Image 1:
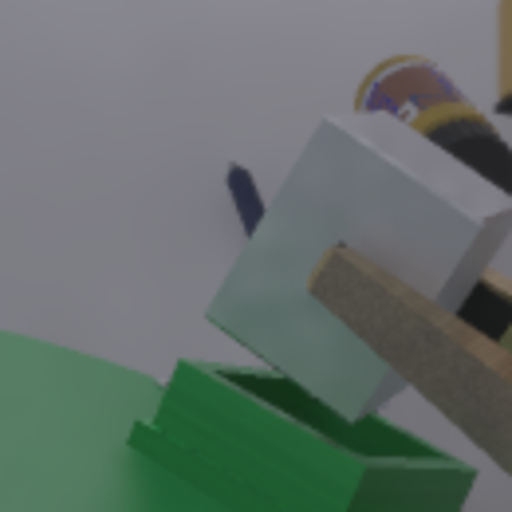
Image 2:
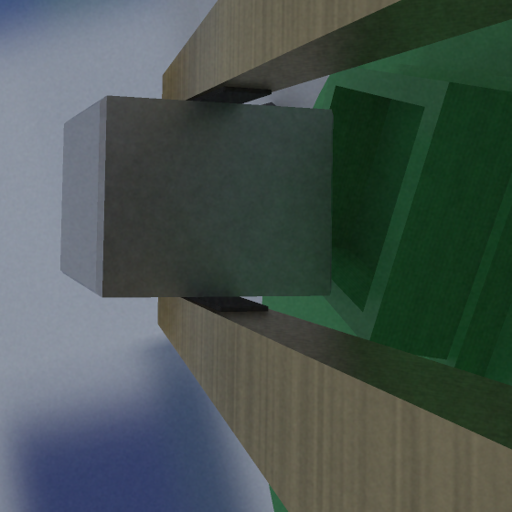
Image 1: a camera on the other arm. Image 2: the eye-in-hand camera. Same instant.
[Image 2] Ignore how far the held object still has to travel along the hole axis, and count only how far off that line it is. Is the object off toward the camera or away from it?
away
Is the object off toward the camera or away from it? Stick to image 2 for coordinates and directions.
away
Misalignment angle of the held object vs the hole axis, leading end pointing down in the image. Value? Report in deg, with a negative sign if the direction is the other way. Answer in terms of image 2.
-6
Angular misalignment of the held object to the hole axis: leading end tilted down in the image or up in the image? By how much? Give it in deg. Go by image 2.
Up, 6°
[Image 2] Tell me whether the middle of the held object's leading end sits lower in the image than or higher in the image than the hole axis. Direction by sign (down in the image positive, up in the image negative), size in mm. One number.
4.5
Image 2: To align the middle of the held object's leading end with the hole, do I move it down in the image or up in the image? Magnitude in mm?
Up, 4.5 mm
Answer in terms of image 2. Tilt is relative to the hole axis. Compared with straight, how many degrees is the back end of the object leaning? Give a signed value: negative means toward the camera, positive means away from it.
-12°
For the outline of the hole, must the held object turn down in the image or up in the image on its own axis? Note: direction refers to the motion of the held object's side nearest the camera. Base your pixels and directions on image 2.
Down
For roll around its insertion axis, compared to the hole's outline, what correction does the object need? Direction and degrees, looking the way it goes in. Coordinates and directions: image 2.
Clockwise 17°
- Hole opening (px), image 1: [333, 415]
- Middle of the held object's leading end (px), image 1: [306, 356]
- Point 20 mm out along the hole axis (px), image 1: [379, 308]
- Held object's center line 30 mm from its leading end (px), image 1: [400, 209]
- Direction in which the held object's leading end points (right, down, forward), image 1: [-0.50, 0.80, 0.34]
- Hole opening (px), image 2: [347, 186]
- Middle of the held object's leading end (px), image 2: [284, 201]
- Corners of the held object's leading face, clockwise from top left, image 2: [248, 134], [333, 115], [331, 289], [246, 269]
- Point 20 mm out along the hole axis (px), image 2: [235, 168]
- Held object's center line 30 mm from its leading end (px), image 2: [130, 197]
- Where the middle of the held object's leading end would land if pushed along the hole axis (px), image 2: [326, 208]
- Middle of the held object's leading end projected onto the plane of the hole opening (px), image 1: [288, 399]
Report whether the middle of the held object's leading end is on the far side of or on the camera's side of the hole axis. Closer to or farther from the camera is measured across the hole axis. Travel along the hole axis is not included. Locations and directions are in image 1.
Camera's side
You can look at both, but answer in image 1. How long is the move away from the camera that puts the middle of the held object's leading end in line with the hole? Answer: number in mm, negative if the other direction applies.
2.1
